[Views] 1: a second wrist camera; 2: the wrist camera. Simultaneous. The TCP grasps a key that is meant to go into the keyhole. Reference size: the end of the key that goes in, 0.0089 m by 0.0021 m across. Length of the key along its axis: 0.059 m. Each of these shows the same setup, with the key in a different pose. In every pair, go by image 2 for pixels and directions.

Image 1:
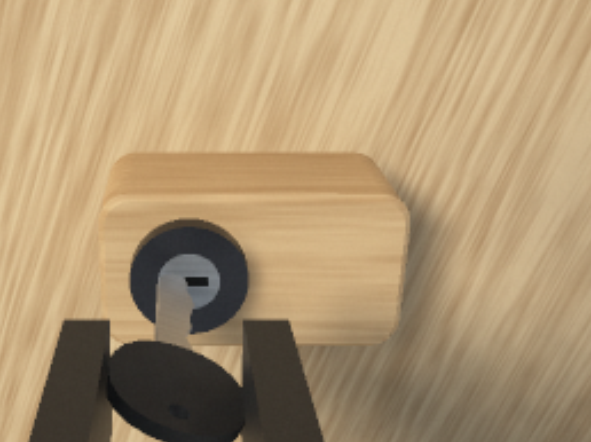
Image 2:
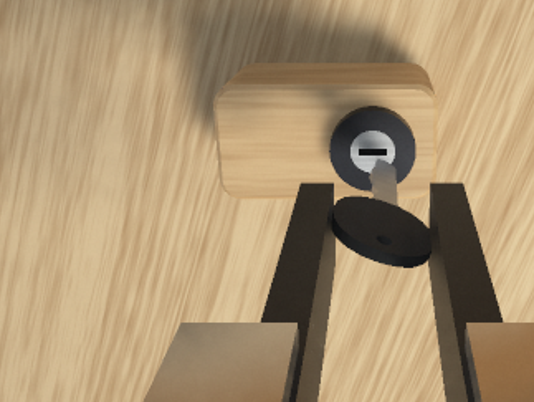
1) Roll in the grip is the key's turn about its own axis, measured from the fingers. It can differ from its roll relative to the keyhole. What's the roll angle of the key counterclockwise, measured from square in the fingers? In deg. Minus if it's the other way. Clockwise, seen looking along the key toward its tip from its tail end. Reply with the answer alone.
-19

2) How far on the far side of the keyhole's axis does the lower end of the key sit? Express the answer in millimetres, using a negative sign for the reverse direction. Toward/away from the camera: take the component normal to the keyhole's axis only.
2

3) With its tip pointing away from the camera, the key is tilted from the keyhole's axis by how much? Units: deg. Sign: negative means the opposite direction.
0

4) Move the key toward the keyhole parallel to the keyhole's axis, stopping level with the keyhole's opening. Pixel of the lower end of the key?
(381, 158)

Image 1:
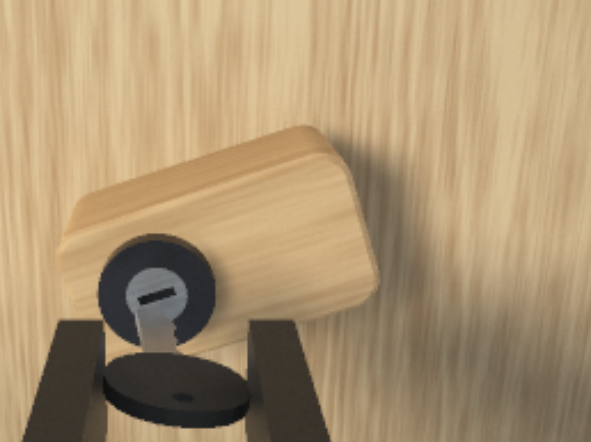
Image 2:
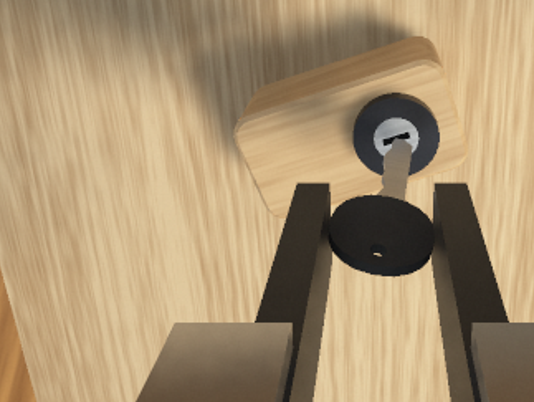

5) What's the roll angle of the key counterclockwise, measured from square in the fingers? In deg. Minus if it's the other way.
-8

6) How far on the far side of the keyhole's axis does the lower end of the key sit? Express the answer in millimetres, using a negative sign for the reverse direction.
-1

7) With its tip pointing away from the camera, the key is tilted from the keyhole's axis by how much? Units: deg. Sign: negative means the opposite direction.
-6

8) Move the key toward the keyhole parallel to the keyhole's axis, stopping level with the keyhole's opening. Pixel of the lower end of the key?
(398, 135)
